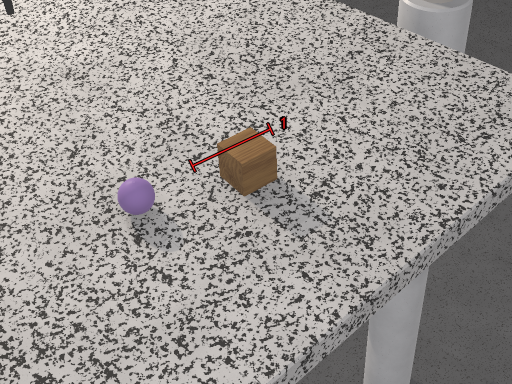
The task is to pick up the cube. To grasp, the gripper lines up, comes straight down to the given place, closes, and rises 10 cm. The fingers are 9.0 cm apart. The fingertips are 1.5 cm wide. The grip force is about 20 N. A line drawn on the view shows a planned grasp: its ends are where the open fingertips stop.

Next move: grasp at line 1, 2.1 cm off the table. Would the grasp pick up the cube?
Yes

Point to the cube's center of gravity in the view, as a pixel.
[247, 161]
